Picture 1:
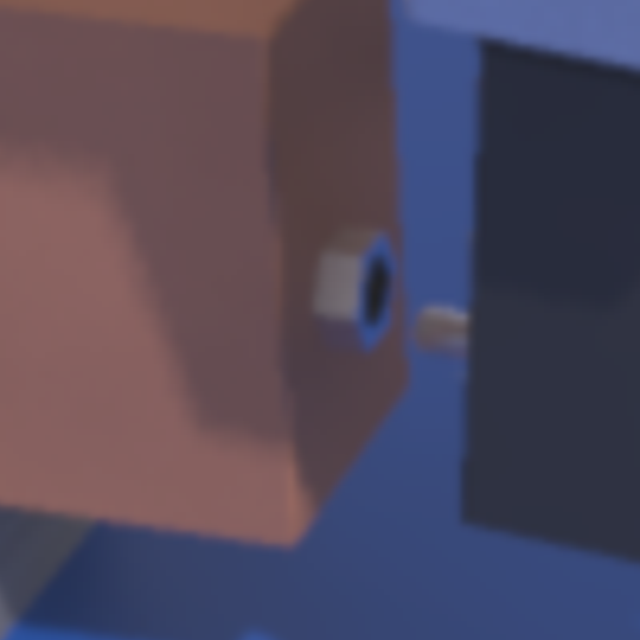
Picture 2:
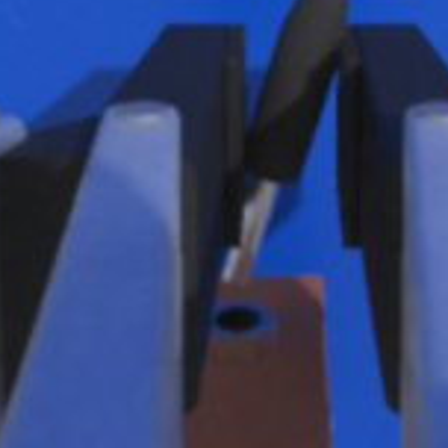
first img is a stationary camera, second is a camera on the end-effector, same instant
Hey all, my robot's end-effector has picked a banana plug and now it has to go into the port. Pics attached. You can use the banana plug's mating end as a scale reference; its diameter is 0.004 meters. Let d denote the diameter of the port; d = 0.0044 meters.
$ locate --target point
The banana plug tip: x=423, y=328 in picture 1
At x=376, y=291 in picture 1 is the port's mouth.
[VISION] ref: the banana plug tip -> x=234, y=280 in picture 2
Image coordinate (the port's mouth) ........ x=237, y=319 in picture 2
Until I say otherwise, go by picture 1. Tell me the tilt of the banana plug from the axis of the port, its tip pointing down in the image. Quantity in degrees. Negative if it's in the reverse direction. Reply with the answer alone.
-5
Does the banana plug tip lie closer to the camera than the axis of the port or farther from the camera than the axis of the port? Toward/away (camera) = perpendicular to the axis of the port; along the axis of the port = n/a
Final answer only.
farther
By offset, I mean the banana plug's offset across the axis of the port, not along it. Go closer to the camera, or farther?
Closer.
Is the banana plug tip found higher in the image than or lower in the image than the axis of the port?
lower
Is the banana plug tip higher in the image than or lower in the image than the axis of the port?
lower
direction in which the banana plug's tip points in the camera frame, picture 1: [-0.84, -0.24, 0.49]
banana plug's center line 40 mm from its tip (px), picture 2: x=318, y=17
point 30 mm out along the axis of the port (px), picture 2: x=235, y=110
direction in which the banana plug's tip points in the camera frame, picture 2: [-0.28, 0.92, 0.27]
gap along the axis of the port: 3.9 mm
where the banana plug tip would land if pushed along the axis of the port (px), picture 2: x=234, y=306
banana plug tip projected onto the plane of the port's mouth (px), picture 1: x=380, y=322
